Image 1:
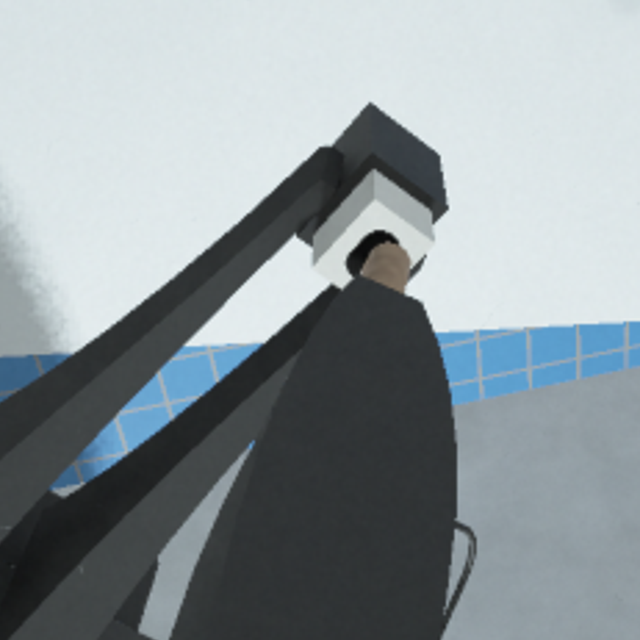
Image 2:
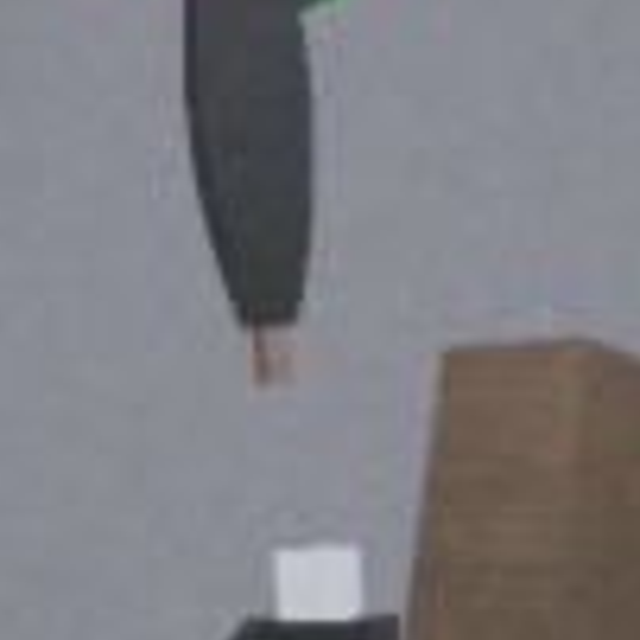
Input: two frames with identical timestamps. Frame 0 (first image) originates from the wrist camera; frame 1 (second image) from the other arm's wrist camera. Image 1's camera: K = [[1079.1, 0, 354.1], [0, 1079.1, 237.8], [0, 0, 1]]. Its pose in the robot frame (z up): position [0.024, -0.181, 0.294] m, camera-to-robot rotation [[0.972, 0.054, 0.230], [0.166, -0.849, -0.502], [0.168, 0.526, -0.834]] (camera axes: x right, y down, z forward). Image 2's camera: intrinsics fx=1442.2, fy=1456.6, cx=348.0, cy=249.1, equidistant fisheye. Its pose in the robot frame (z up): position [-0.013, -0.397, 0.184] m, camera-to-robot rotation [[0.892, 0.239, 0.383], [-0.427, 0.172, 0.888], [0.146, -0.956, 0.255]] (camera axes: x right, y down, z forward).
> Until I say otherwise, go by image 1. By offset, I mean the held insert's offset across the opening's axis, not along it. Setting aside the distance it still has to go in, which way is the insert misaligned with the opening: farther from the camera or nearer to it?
Nearer
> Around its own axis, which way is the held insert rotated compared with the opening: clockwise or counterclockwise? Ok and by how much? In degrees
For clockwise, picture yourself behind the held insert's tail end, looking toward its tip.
Counterclockwise, 16°
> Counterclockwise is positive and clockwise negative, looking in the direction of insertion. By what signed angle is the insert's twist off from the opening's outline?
+16°
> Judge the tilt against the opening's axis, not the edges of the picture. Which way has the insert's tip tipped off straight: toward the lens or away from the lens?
Toward the lens, by 6°.
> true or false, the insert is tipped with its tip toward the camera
true
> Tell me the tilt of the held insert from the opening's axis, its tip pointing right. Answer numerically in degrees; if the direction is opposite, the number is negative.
+10
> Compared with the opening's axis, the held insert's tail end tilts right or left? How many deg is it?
Left, 10°
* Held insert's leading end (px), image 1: [385, 268]
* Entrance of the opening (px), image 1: [372, 256]
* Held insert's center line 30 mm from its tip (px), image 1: [324, 519]
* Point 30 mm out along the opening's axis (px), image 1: [378, 422]
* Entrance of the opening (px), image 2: [320, 549]
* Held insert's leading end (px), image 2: [275, 383]
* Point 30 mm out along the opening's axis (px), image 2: [314, 292]
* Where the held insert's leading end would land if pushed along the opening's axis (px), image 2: [278, 550]
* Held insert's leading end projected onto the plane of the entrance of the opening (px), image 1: [380, 173]
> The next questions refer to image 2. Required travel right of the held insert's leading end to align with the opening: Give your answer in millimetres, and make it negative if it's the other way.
+5
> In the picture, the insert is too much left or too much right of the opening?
Too much left
